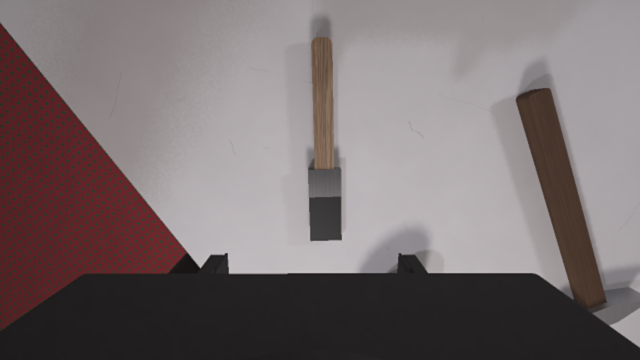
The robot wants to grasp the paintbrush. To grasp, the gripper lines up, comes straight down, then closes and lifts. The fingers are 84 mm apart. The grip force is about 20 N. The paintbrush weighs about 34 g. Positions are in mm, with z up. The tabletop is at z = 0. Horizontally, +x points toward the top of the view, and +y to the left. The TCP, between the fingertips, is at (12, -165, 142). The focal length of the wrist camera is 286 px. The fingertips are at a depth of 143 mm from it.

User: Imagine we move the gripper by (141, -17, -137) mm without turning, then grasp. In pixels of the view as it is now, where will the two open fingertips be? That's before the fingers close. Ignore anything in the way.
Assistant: (283, 37) and (381, 38)

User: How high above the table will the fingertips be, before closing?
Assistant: 5 mm

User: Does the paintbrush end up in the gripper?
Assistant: Yes

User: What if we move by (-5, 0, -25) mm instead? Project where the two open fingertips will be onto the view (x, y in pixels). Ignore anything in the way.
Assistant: (242, 256) and (384, 256)

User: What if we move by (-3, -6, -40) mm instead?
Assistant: (257, 243) and (388, 243)
